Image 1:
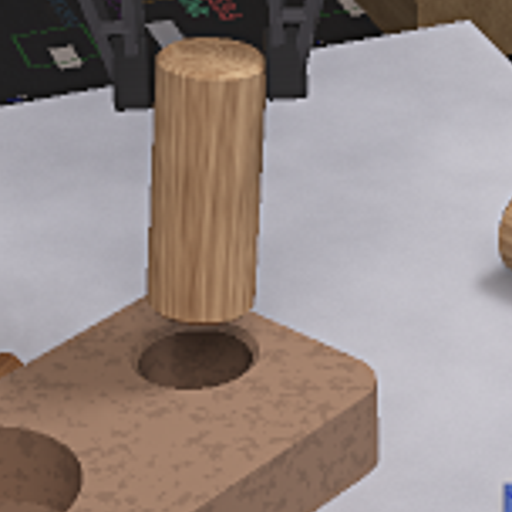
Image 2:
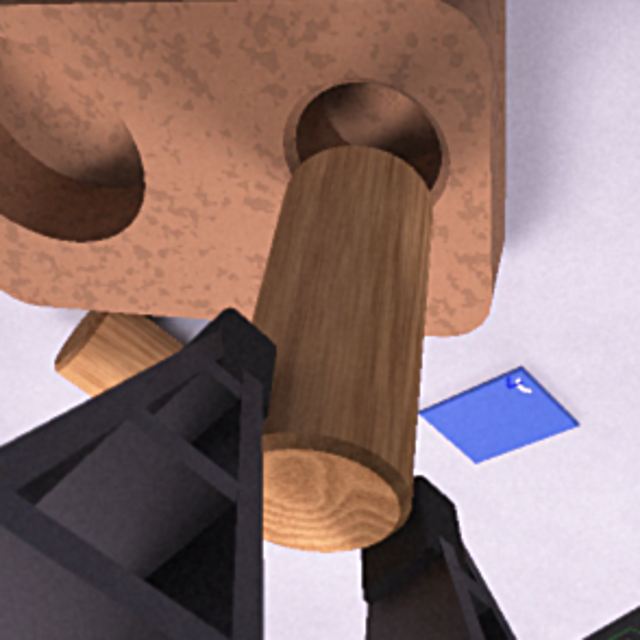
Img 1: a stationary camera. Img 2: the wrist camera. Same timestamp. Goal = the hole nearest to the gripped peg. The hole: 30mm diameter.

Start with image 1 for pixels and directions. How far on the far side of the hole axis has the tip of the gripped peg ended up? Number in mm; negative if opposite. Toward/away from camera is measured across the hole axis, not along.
1

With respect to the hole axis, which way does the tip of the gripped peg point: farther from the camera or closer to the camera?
Closer

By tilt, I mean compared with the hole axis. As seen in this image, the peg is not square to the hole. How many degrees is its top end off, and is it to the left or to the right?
6 degrees, to the right

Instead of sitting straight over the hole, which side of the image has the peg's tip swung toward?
Left

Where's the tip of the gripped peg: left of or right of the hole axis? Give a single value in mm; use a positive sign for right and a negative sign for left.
2

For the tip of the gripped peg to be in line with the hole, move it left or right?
Left
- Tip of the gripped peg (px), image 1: (200, 304)
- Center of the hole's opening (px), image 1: (194, 353)
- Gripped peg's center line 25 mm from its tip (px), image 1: (204, 214)
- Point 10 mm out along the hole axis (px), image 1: (192, 320)
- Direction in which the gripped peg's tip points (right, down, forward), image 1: [-0.06, 0.96, 0.28]
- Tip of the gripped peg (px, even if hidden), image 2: (358, 207)
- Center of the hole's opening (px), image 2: (365, 158)
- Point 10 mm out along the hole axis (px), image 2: (353, 187)
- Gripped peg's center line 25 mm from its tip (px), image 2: (344, 295)
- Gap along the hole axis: 14 mm
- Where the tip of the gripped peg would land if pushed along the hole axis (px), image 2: (375, 163)
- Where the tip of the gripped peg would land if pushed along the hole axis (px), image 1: (203, 352)
